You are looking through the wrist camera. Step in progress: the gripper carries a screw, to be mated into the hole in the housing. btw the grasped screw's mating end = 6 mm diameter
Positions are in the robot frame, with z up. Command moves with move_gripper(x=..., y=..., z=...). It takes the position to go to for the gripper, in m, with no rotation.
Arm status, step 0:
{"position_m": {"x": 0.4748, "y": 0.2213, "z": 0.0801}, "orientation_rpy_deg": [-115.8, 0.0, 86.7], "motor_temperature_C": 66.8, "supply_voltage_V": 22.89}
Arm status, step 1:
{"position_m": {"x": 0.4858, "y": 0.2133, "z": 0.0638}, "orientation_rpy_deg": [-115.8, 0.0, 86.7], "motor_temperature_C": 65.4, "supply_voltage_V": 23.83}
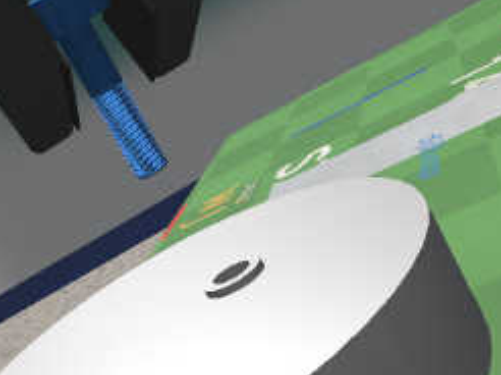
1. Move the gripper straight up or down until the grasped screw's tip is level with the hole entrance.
move_gripper(x=0.4858, y=0.2133, z=0.0417)
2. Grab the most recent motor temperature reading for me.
65.4 C
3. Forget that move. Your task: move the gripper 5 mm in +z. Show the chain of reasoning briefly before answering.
Now at {"x": 0.4858, "y": 0.2133, "z": 0.0638}
Move by {"x": 0.0000, "y": 0.0000, "z": 0.0050}
x: 0.4858 + 0.0000 = 0.4858
y: 0.2133 + 0.0000 = 0.2133
z: 0.0638 + 0.0050 = 0.0688
=> move_gripper(x=0.4858, y=0.2133, z=0.0688)
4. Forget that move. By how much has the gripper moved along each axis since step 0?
{"x": 0.0110, "y": -0.0080, "z": -0.0163}
